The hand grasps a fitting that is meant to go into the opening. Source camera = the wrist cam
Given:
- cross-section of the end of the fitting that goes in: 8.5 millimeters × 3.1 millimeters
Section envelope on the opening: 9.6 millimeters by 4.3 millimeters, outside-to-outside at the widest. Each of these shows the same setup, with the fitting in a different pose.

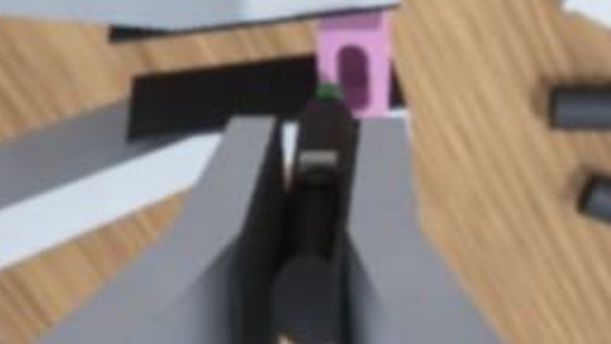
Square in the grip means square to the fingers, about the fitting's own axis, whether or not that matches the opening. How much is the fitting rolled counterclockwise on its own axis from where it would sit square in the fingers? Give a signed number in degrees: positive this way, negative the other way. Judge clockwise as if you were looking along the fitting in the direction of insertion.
0.0
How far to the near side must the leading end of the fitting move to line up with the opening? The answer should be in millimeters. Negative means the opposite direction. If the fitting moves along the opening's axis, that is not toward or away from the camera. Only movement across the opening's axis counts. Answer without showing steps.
+3.9

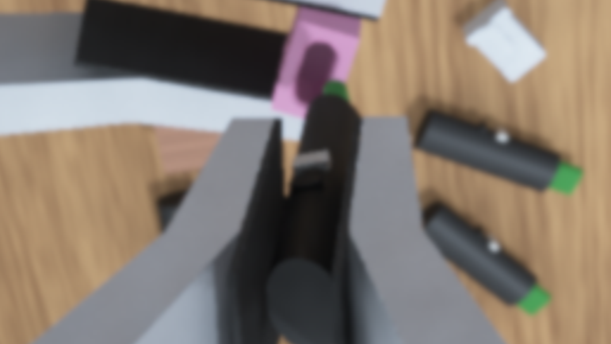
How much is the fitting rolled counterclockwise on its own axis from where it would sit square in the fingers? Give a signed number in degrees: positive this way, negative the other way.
+10.9
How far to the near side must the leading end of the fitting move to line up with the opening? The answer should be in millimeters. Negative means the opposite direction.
+1.6

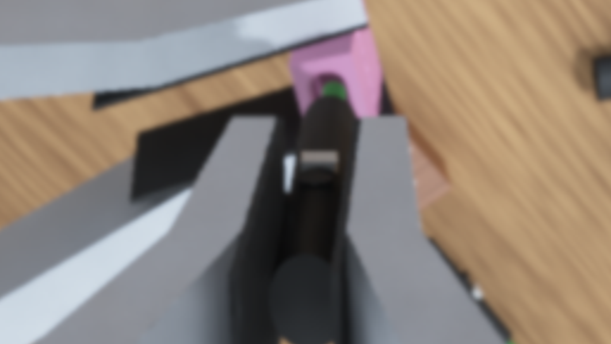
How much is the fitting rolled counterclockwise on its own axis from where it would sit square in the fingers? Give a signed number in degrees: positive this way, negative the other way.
0.0
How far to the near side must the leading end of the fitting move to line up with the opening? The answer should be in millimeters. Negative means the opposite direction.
-0.2

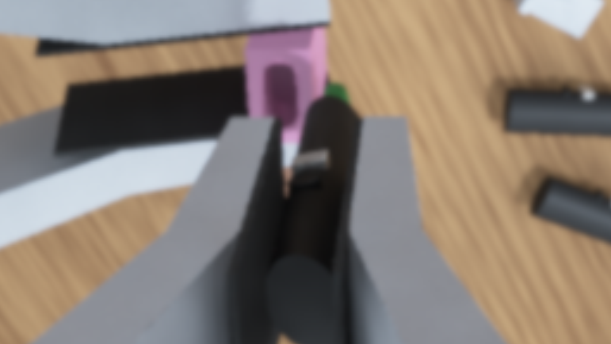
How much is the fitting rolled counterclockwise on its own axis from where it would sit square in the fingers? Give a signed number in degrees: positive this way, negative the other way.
+12.5
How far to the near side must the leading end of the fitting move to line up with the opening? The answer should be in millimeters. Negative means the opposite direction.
+0.1

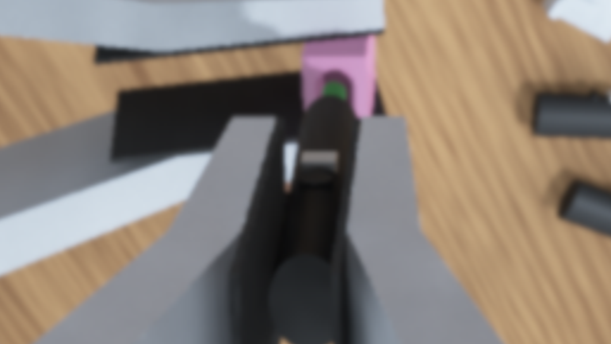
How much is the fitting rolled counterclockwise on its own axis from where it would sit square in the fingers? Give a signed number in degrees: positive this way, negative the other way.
0.0
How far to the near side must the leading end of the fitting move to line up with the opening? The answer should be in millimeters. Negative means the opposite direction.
0.0
